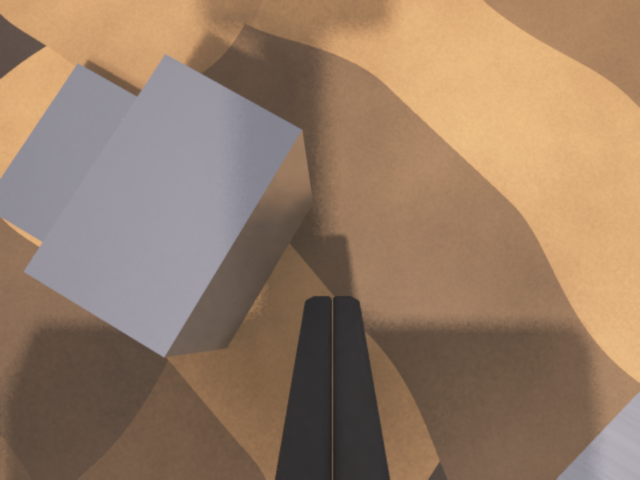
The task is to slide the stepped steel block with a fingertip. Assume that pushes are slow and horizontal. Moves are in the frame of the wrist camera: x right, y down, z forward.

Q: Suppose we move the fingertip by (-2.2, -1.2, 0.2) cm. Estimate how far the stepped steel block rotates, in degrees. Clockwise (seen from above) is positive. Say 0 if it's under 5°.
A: 0

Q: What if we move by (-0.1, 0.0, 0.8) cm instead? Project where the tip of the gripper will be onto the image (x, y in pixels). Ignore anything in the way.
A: (325, 300)

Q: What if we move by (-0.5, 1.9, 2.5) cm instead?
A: (307, 372)

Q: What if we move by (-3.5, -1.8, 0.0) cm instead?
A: (158, 215)

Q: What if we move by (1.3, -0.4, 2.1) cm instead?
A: (384, 279)
